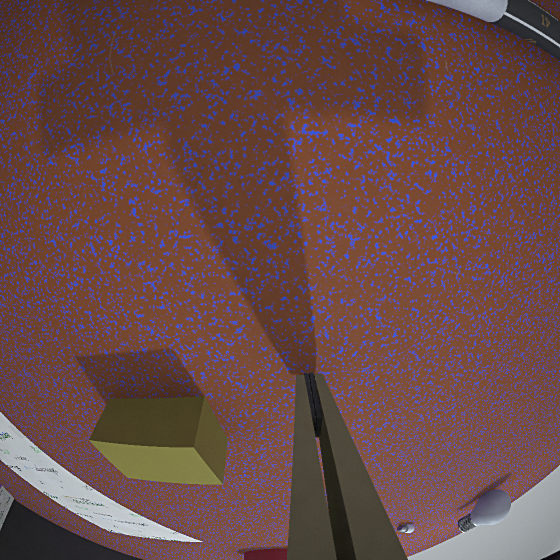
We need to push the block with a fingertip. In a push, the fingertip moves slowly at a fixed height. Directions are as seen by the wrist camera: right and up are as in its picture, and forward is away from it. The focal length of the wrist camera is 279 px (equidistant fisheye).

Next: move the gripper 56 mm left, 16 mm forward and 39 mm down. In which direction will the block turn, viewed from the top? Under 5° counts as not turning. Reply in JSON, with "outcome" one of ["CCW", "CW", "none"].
{"outcome": "CW"}

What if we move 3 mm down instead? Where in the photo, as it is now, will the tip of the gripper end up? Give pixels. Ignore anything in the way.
(308, 390)
